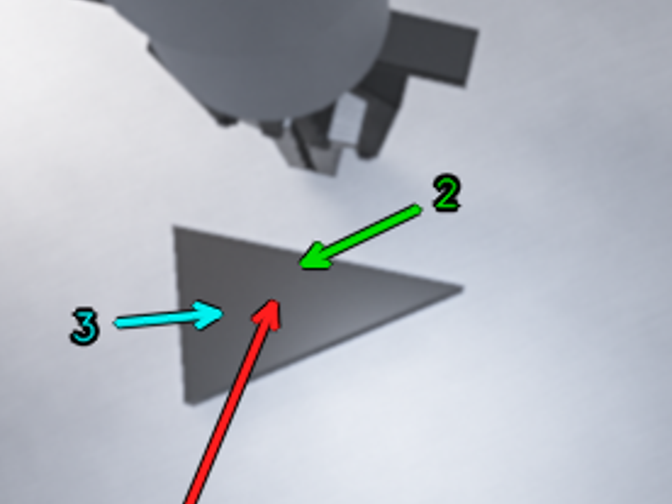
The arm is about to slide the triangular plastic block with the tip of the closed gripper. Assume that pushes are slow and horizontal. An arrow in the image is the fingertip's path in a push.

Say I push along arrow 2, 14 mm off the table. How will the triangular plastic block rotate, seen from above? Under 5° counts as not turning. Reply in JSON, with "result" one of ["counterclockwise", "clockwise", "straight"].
{"result": "straight"}
